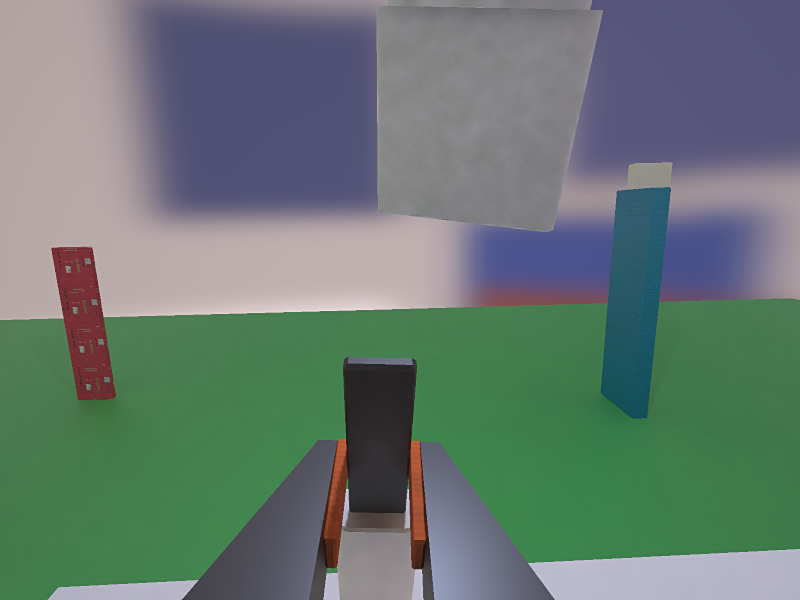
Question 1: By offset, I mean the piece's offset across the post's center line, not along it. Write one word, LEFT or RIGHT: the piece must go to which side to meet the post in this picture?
LEFT
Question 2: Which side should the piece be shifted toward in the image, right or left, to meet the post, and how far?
Left, 12 mm
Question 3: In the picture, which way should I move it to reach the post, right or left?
left
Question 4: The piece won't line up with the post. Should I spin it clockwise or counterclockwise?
Spin it 15° counterclockwise.
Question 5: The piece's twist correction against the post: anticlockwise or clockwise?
The twist correction is anticlockwise.
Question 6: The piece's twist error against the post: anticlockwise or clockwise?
The twist error is clockwise.
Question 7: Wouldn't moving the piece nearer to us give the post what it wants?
Yes
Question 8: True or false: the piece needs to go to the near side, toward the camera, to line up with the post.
True
